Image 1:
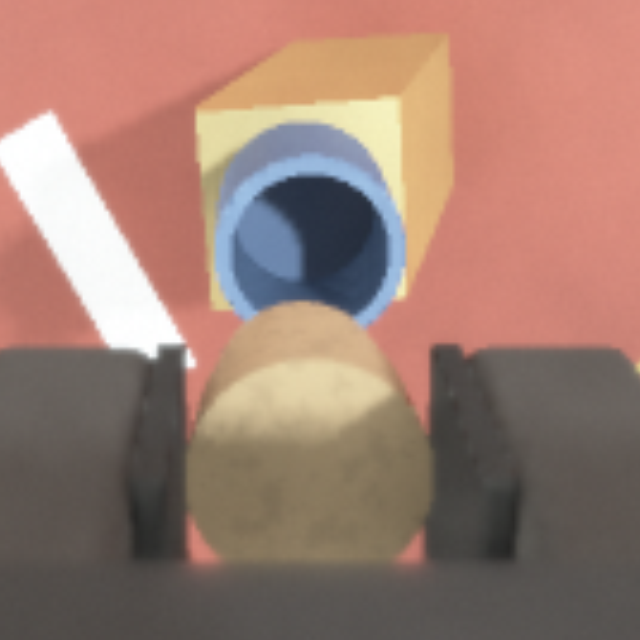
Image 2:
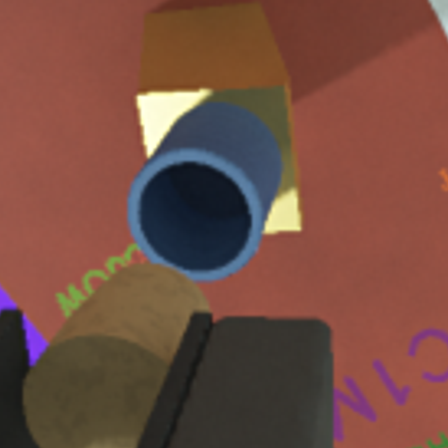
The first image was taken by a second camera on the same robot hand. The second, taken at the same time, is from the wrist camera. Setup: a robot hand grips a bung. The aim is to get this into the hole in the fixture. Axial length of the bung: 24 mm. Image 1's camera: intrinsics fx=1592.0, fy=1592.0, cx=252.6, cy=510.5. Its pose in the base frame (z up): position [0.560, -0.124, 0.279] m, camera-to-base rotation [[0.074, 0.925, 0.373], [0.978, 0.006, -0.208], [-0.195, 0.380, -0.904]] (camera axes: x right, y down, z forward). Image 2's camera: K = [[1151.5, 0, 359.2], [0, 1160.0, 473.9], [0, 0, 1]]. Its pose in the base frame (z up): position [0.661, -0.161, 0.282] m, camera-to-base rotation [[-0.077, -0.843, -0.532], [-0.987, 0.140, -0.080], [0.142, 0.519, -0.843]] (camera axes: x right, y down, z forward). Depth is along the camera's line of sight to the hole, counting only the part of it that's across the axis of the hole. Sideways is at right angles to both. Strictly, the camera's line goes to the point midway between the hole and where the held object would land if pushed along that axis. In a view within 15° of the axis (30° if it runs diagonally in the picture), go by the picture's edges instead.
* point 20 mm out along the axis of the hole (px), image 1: [316, 298]
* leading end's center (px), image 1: [300, 382]
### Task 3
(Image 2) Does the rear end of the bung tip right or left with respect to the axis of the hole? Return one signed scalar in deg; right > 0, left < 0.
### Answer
0
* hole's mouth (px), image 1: [310, 254]
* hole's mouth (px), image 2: [194, 218]
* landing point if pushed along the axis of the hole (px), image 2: [207, 205]
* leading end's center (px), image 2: [154, 317]
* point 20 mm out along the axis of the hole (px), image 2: [170, 267]
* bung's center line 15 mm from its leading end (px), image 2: [127, 372]
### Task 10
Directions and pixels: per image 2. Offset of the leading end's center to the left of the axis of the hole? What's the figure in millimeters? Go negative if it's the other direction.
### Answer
-0.9
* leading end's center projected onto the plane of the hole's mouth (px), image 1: [290, 272]
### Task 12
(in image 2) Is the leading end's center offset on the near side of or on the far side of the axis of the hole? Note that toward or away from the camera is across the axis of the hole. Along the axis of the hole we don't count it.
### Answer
near side
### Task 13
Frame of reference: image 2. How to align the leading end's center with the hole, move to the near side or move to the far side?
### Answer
far side
